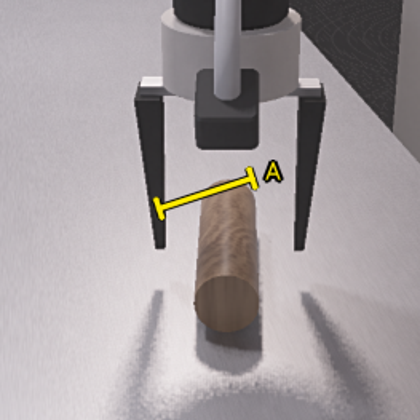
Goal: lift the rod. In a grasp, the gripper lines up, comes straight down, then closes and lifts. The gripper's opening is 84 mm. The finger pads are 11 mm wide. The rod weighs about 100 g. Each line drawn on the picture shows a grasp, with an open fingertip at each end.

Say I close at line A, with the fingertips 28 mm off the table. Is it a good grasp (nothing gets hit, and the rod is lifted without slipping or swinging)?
No
